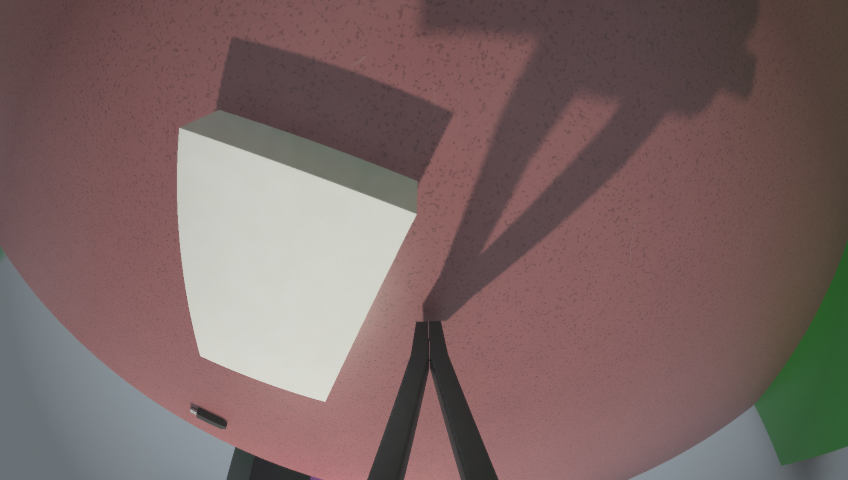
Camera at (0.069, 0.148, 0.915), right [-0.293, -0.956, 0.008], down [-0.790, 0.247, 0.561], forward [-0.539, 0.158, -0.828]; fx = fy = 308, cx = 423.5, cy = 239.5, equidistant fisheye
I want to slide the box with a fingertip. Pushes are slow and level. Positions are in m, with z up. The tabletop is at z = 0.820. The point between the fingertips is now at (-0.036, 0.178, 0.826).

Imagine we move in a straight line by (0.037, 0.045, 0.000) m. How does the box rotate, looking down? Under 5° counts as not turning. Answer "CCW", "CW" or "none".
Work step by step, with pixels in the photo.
The push goes from (428, 330) to (300, 292).
In the photo, it goes mostly left.
The center of mass is at (272, 293). Projected to the push's height, it's at (276, 284).
The push's line passes through the center of mass.
Pushing left, through the center of mass, slides it with almost no turn.
Answer: none
